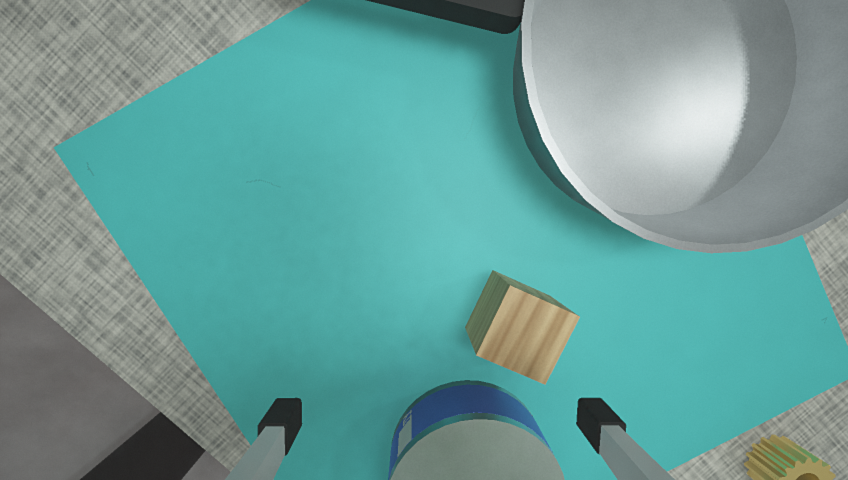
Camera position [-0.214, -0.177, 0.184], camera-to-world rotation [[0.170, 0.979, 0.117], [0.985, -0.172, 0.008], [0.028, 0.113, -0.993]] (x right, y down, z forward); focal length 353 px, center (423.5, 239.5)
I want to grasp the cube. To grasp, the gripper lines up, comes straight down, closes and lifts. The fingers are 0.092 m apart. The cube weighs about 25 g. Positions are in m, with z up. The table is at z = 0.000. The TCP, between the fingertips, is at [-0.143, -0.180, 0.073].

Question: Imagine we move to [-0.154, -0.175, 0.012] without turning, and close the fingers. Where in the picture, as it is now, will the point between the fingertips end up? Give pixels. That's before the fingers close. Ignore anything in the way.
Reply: [438, 317]

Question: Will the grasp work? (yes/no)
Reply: no

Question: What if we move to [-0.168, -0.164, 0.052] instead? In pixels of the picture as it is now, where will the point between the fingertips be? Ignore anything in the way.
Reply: [467, 312]

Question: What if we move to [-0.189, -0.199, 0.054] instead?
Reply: [367, 278]

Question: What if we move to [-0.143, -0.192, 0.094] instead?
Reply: [403, 465]

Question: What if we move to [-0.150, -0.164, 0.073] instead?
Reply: [484, 385]
